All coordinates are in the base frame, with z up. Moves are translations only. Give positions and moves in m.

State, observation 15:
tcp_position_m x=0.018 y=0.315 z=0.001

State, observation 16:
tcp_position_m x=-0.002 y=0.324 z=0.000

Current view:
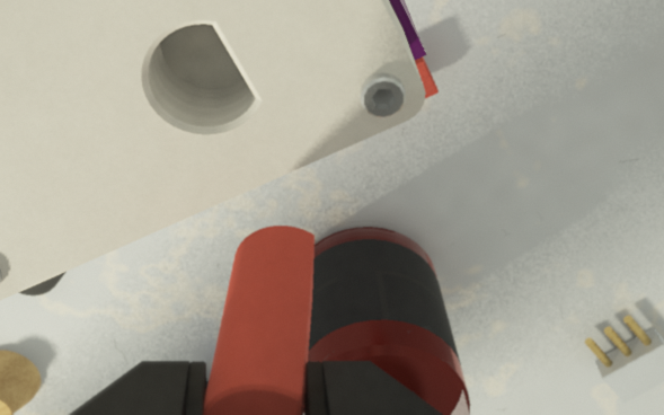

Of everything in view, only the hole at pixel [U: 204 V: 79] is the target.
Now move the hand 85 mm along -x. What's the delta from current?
x=-0.085 y=0.000 z=0.000
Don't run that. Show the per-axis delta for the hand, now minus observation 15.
x=-0.020 y=0.009 z=-0.001
